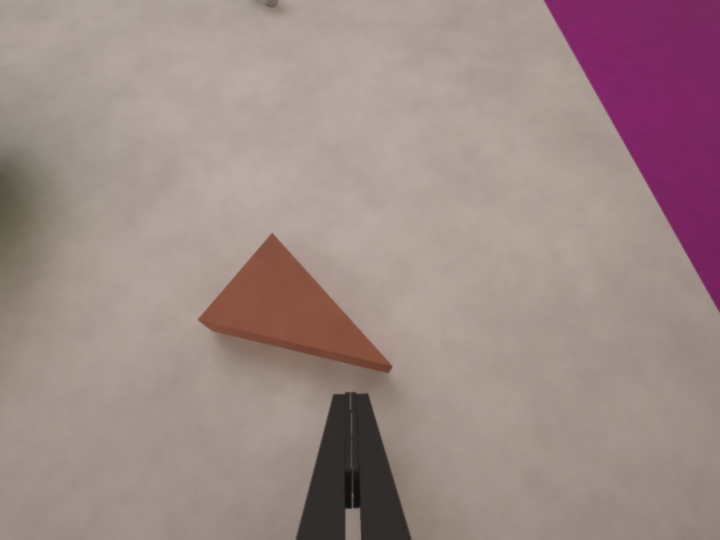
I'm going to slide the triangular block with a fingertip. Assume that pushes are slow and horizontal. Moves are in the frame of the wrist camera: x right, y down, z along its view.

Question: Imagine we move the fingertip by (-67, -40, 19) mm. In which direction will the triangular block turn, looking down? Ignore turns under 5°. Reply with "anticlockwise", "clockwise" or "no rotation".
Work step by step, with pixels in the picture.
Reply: The push goes from (350, 407) to (218, 311).
In the picture, it goes mostly left.
The center of mass is at (288, 308).
The push's line passes below the center of mass.
Pushing left, below the center of mass, turns it clockwise.
Answer: clockwise

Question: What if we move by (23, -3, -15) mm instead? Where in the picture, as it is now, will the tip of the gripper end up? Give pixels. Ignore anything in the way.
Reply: (408, 415)
